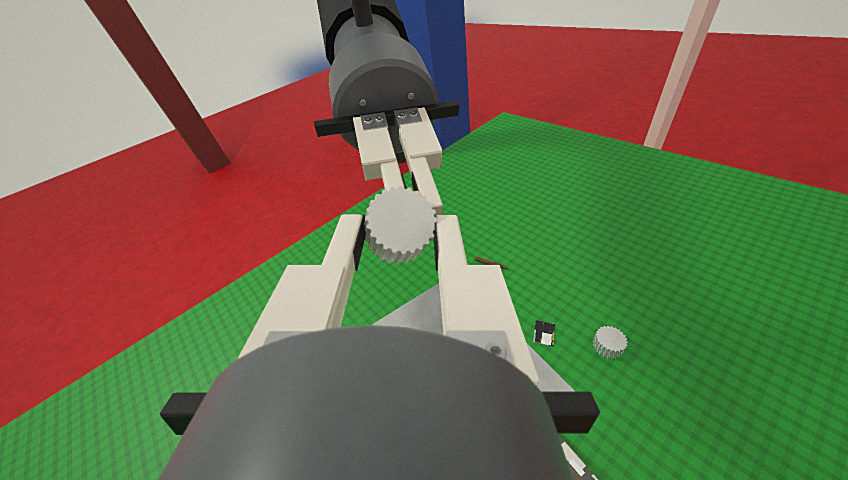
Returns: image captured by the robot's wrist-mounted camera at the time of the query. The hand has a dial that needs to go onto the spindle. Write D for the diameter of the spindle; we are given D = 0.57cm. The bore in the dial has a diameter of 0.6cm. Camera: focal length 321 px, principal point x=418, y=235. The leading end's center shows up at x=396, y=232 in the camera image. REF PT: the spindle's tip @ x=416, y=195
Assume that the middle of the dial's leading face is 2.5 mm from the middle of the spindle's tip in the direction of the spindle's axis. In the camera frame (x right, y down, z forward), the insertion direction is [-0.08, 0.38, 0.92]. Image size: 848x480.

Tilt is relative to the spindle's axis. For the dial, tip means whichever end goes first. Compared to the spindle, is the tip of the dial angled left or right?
Left.
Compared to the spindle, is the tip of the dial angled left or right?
Left.
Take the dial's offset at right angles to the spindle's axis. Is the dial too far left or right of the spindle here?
left
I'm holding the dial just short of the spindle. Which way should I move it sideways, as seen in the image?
Right.
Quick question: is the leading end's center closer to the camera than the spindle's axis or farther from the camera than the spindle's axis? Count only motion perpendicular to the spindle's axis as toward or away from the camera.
closer
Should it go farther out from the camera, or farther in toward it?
Farther out from the camera, 24.4 mm.
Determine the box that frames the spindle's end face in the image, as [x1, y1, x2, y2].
[411, 190, 421, 199]
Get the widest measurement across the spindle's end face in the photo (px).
10 px
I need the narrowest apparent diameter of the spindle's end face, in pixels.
9 px
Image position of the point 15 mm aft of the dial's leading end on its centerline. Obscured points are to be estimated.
x=400, y=222
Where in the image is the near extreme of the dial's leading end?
x=393, y=261
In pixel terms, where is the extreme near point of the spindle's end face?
x=416, y=199
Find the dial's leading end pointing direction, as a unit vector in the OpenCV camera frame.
[-0.20, 0.31, 0.93]
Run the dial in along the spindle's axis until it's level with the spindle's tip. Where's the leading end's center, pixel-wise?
x=396, y=234
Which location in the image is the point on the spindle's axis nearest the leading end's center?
x=417, y=193
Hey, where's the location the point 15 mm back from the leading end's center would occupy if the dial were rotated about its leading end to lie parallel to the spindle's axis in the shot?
x=396, y=220
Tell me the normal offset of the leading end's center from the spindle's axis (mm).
26.0 mm
